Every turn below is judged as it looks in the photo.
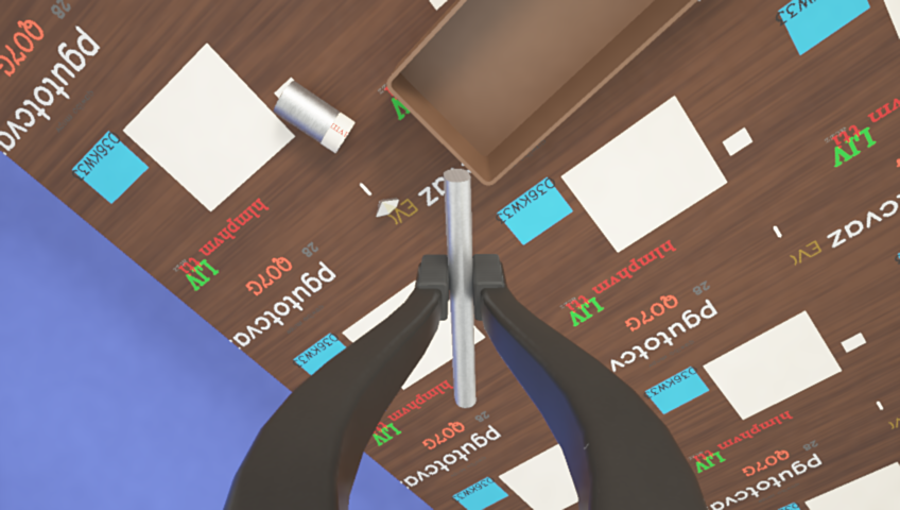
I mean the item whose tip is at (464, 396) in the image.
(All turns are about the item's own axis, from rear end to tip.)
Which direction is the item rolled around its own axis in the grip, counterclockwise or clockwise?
Counterclockwise
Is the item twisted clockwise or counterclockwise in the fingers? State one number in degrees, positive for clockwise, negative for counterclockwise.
-10
